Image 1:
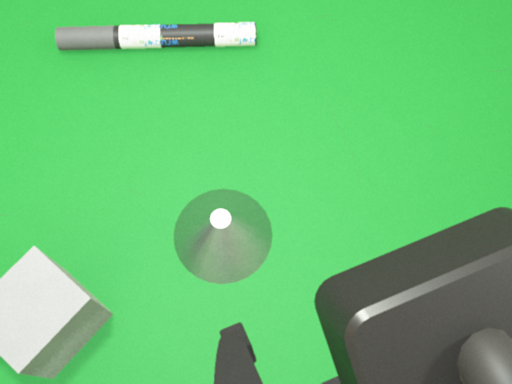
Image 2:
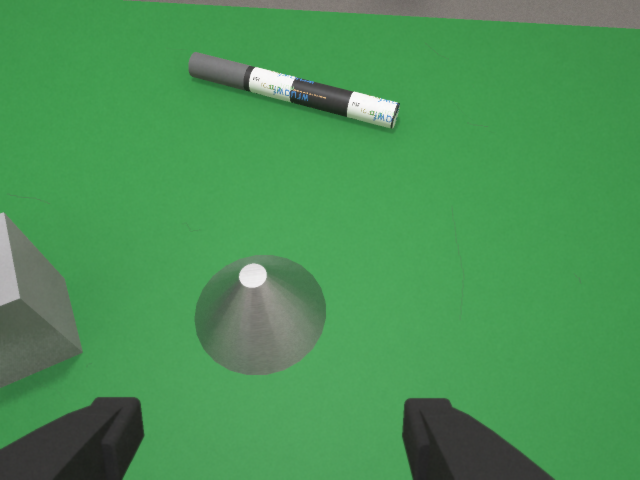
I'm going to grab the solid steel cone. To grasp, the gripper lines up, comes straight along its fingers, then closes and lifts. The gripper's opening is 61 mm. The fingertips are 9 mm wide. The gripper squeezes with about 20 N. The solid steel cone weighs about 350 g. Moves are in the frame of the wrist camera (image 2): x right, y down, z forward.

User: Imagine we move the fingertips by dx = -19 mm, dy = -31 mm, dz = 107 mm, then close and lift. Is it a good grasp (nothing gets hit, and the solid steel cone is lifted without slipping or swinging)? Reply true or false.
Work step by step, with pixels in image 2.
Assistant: Open fingertips: (187, 264) and (320, 265)
Their height above the table: 23 mm
Way in: clear.
The fingers overlap it by 22 mm from their tips.
They meet a corner or a slope.
That's too steep for friction to hold.
Answer: false
